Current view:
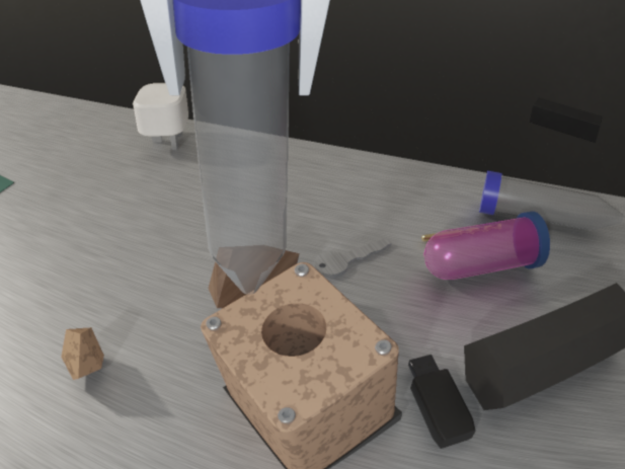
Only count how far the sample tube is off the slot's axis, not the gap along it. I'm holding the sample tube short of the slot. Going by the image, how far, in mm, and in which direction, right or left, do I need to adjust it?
11.5 mm, right
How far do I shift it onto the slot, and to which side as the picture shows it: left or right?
11.5 mm to the right
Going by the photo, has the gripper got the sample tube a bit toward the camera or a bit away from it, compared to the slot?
A bit toward the camera, 4.7 mm.
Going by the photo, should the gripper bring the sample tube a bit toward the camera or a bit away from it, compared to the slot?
A bit away from the camera, 4.7 mm.
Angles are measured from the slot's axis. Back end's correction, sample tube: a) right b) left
b
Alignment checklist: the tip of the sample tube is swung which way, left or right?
left
